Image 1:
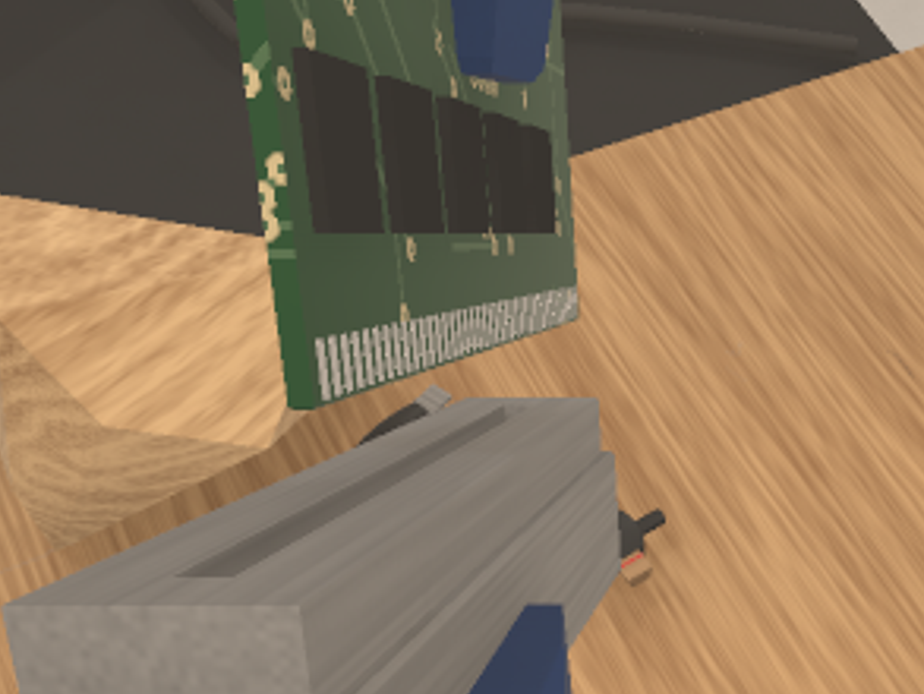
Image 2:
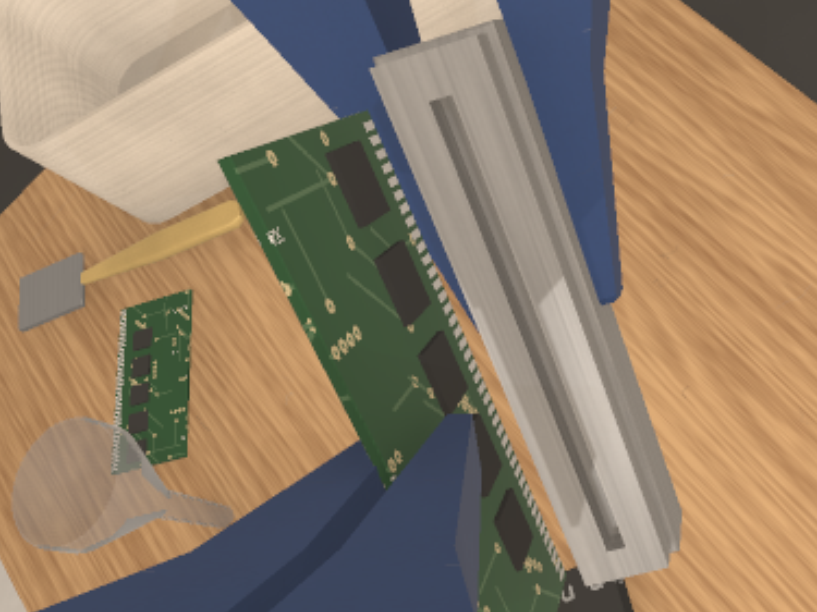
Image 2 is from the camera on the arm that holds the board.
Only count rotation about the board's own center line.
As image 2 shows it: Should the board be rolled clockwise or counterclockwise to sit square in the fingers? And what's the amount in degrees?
clockwise, 14°
